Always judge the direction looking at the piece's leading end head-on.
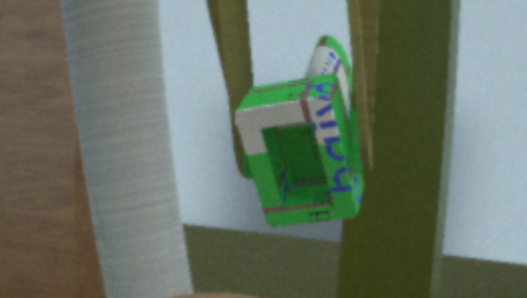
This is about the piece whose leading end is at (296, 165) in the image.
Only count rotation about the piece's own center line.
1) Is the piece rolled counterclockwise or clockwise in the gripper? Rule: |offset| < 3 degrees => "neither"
counterclockwise
